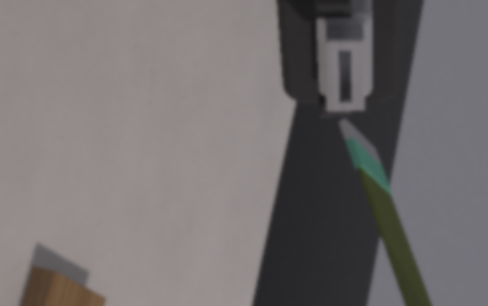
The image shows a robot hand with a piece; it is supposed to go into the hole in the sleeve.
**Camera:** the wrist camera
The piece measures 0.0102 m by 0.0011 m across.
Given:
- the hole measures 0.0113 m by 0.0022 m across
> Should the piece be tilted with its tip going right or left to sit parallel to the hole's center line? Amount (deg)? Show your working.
Tip at [357, 135]
30 mm back along its center line: [412, 287]
If it were straight, that would be at [360, 275]
The difference has a component of 53.2 px right
At about 7.11 px/mm, that's 53.2 / 7.11 = 7.5 mm
Its tail end leans asin(7.5 / 30) = 14° that way, so its tip points left
So: 14° right
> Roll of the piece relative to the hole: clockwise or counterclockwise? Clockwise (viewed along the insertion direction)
Counterclockwise
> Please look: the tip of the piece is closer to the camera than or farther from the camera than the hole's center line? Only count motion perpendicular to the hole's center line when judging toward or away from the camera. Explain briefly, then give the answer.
Tip at [357, 135], hole at [345, 77]
Gap along the axis ≈ 17.3 mm
Pushed straight in, it lands at [356, 73]
Its miss has a component of 3.5 px closer to the camera
Scale that way ≈ 4.48 px/mm
Offset = 3.5 / 4.48 = 0.8 mm
So: Closer
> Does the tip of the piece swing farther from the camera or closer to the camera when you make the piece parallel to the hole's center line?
Farther
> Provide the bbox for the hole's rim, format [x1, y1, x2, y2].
[338, 51, 351, 102]
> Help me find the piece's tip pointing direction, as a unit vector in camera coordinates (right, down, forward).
[-0.27, -0.76, 0.59]
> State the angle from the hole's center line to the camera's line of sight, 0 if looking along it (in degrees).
36
